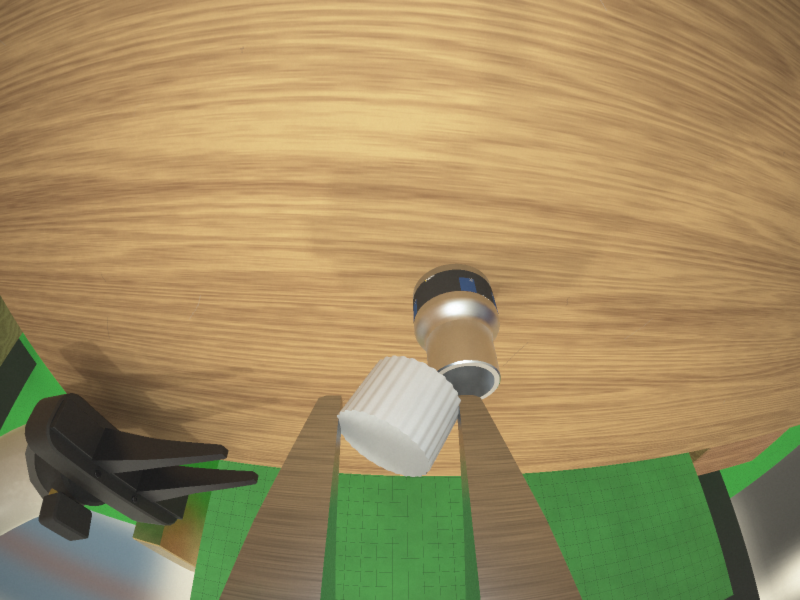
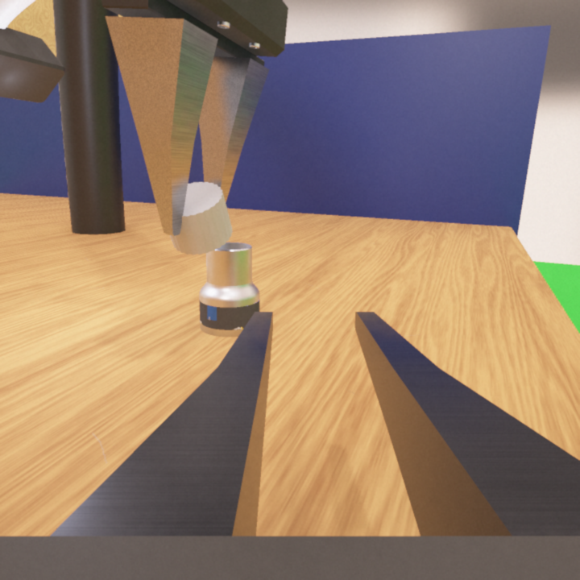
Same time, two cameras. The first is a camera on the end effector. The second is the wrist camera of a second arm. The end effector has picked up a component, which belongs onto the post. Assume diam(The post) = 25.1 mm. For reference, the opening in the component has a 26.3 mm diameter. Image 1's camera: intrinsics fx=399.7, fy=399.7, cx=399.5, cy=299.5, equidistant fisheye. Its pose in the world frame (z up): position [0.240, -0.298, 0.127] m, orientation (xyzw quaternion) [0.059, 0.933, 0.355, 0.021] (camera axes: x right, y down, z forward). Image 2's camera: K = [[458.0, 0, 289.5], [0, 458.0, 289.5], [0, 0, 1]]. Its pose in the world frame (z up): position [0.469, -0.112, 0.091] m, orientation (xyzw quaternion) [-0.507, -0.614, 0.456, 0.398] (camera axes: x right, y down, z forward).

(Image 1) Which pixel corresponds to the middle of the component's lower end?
(416, 391)

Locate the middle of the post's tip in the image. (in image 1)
(465, 384)

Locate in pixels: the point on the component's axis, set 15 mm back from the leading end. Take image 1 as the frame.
(393, 427)

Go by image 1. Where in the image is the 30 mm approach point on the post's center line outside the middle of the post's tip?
(475, 463)

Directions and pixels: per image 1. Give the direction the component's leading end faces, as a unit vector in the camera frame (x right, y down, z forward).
[0.47, -0.58, 0.67]

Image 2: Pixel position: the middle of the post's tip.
(229, 245)

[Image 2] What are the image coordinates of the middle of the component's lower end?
(202, 235)

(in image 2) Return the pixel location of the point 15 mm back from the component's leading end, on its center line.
(194, 211)

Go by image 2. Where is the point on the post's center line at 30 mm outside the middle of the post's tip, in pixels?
(228, 189)

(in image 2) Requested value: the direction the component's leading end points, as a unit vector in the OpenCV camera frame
[0.13, 0.73, 0.67]

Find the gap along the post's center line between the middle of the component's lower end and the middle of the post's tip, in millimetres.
7.4

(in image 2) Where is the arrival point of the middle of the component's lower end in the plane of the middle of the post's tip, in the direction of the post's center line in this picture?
(203, 250)

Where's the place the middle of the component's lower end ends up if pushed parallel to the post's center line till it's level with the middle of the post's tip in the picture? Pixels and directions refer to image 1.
(415, 373)

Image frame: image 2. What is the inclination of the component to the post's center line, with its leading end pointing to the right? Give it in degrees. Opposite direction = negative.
13

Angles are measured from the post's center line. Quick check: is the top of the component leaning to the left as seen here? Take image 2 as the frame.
Yes.

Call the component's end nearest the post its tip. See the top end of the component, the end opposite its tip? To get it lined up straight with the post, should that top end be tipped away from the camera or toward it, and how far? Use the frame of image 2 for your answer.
Away from the camera, 26 degrees.

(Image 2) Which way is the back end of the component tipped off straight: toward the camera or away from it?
The back end is tipped toward the camera.

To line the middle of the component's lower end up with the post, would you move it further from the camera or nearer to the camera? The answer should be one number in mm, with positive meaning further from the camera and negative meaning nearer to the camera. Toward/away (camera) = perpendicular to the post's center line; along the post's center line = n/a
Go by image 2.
12.5

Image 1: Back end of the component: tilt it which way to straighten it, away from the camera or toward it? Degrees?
Away from the camera, 5°

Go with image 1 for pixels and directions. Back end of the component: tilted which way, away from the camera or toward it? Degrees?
Toward the camera, 5°
